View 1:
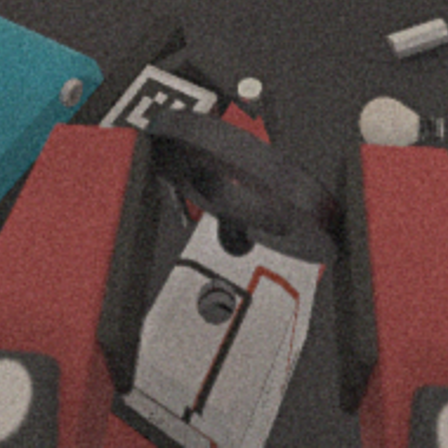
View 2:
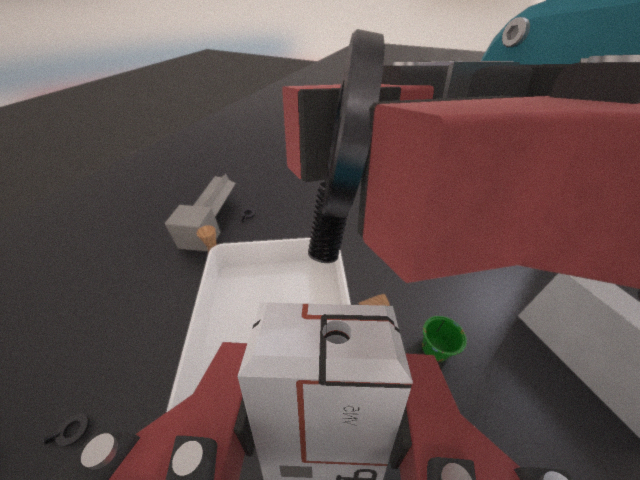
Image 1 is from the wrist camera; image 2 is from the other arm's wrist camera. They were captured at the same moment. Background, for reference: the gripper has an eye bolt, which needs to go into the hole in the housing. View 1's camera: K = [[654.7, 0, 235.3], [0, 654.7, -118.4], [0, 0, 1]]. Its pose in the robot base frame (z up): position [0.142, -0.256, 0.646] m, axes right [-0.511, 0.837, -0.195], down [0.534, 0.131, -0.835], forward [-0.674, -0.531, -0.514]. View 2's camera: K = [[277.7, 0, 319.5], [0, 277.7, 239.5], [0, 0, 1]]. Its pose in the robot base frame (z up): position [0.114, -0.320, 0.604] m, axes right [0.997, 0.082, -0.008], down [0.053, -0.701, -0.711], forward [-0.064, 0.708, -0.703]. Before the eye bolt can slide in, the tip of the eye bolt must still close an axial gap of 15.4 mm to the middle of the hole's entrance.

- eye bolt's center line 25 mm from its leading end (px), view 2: (358, 70)
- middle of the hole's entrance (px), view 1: (216, 301)

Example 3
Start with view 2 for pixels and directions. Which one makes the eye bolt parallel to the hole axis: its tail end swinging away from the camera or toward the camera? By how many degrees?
toward, 6 degrees

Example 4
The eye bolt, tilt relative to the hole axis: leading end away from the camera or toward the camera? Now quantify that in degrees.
toward, 6 degrees
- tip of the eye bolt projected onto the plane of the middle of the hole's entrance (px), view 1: (237, 287)

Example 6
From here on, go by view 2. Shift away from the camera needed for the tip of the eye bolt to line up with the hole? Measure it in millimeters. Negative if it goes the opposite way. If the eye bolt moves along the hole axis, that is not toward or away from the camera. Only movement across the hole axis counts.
-2

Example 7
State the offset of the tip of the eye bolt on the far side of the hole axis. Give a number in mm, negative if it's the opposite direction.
+2
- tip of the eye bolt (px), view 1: (237, 234)
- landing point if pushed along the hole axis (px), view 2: (322, 324)
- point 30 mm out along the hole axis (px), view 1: (212, 186)
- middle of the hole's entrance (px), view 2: (337, 331)
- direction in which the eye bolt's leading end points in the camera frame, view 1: [-0.02, 0.66, 0.75]
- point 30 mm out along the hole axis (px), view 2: (346, 165)
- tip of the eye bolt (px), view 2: (322, 255)
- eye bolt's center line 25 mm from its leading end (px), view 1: (242, 161)
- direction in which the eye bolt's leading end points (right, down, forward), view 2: [-0.16, 0.89, 0.44]

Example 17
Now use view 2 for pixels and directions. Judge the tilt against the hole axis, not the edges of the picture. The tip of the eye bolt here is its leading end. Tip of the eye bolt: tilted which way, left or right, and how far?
9° to the left

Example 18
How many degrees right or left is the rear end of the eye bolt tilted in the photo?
9° right.

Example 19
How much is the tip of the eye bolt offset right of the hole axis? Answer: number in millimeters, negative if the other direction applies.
-3

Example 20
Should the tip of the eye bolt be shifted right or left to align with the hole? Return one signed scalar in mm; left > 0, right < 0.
-3
